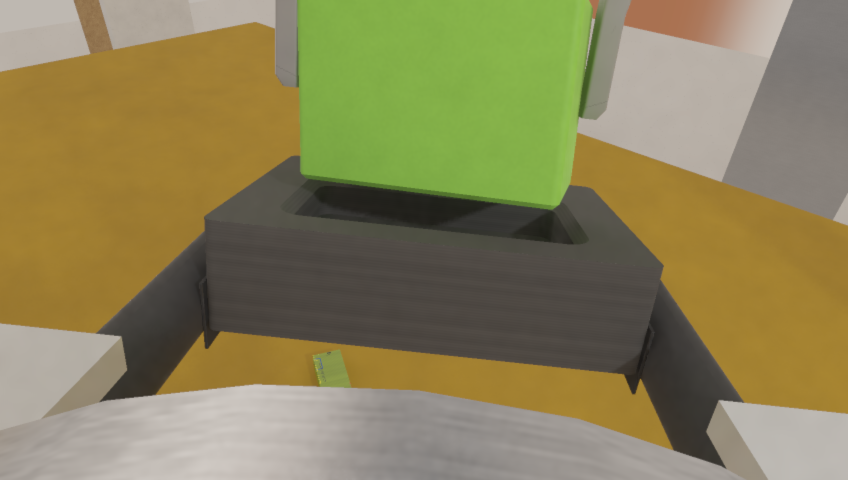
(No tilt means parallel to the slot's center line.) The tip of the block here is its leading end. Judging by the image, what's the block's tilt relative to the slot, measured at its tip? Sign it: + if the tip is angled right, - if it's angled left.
2.7°
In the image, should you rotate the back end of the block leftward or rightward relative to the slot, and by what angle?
Rightward, 2.7°
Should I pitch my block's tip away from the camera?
Yes.
